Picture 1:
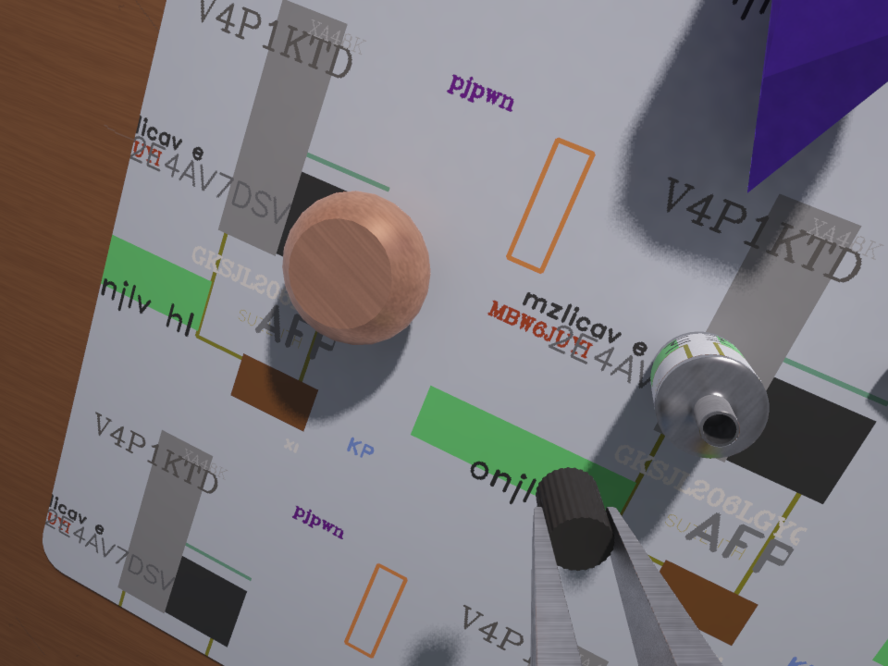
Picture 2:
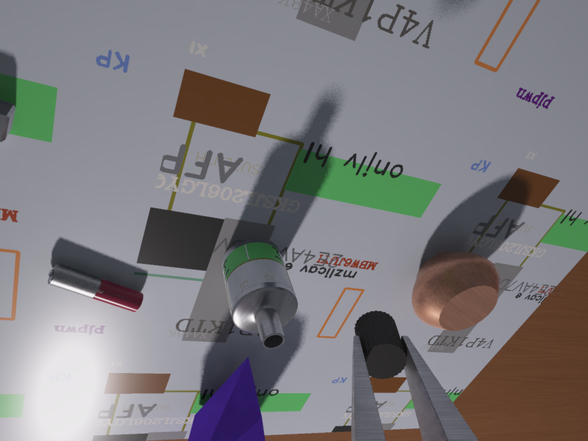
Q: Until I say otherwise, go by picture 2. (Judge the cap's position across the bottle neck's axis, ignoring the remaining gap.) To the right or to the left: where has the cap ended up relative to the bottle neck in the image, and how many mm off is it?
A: To the right, 43.2 mm
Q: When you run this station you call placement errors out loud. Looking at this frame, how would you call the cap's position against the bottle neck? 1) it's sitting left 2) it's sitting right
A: 2
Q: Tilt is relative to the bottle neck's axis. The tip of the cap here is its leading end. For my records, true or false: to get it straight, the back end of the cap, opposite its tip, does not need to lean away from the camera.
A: False
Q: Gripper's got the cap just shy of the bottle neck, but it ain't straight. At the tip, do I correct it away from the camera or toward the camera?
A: Toward
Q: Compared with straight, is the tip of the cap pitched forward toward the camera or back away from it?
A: The tip is pitched back away from the camera.
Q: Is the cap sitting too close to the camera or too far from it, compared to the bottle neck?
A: Too close
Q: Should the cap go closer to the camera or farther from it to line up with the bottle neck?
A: Farther
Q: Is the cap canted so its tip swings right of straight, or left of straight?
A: Right
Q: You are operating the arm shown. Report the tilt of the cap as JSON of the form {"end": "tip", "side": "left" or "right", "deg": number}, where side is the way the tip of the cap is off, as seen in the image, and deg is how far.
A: {"end": "tip", "side": "right", "deg": 10}
